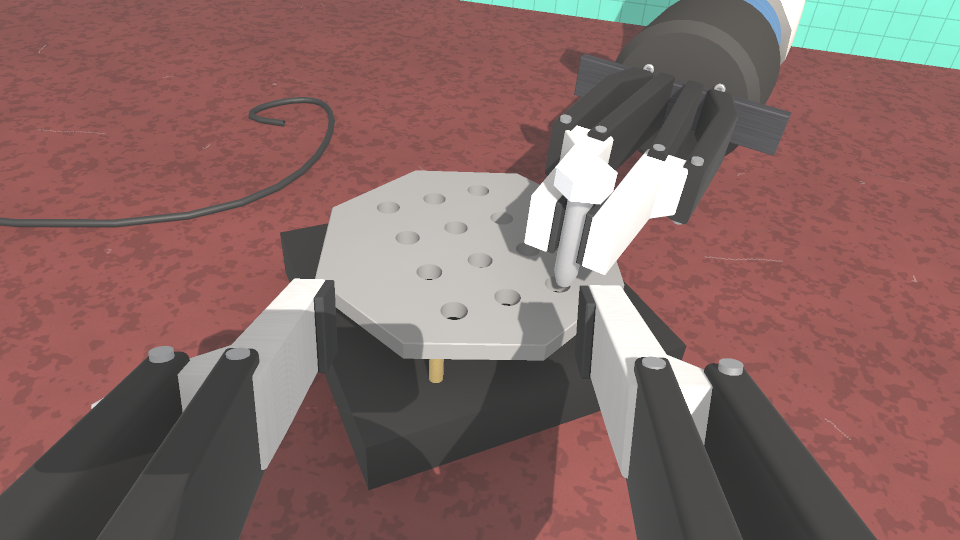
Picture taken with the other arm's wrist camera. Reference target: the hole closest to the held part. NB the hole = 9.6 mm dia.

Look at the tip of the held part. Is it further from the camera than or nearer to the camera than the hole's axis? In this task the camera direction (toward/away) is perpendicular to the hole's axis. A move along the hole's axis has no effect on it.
further
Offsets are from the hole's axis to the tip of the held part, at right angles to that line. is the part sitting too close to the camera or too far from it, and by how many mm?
too far from the camera, 1.5 mm
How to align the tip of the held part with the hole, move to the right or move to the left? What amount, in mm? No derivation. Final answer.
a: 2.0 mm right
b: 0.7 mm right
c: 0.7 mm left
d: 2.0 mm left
d
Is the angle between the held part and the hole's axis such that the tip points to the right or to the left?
left
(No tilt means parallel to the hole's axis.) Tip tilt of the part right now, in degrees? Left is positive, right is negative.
+2°
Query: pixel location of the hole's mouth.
(557, 284)
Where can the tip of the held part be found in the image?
(563, 282)
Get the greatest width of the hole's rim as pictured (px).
26
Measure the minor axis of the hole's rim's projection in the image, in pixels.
16
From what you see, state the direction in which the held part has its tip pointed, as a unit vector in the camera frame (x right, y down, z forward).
[-0.08, 0.77, 0.63]
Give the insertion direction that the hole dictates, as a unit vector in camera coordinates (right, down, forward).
[-0.06, 0.79, 0.61]
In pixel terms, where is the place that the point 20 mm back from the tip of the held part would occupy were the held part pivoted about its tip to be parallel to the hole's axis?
(571, 238)
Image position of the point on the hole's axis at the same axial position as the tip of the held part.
(557, 283)
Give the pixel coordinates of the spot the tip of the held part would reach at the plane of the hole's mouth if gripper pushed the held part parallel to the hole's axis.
(563, 282)
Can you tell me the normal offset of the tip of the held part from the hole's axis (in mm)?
2.5
